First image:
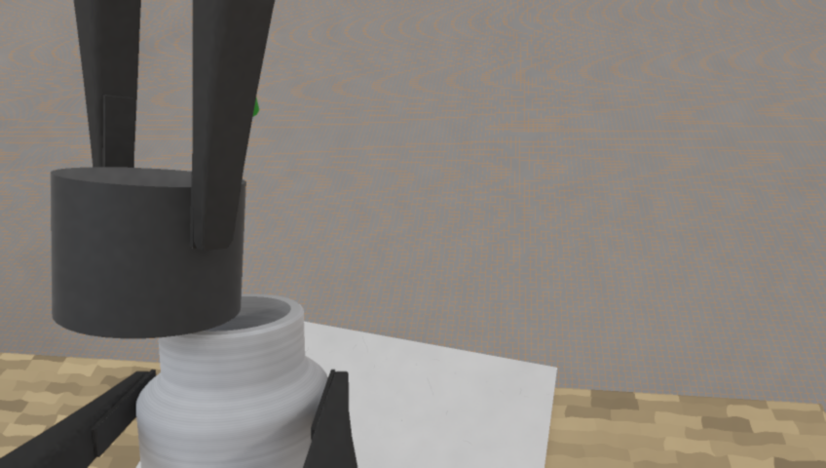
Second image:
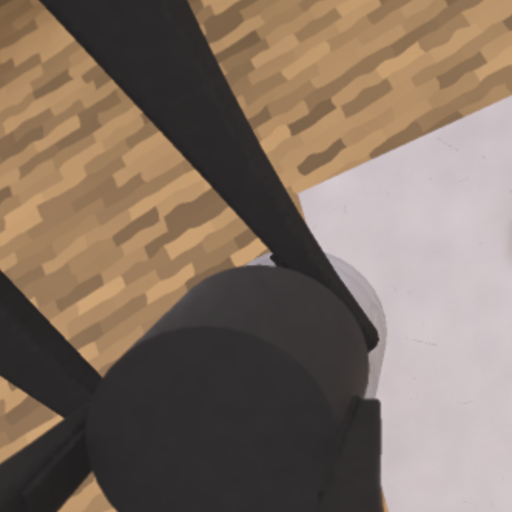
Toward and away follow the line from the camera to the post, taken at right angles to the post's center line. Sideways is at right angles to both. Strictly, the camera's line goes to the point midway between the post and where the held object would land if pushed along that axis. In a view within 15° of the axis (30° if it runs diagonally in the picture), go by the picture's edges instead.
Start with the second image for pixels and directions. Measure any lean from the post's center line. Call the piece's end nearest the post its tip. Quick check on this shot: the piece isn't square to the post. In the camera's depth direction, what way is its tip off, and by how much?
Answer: Toward the camera, 5°

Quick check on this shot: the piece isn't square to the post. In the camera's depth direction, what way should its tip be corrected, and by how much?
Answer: Away from the camera, 5°

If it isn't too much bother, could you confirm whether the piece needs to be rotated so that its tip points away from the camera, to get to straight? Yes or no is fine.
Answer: Yes

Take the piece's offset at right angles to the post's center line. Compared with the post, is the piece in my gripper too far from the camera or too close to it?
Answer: It's too close to the camera.

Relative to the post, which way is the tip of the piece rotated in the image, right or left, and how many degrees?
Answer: Right, 2 degrees

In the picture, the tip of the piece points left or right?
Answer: right
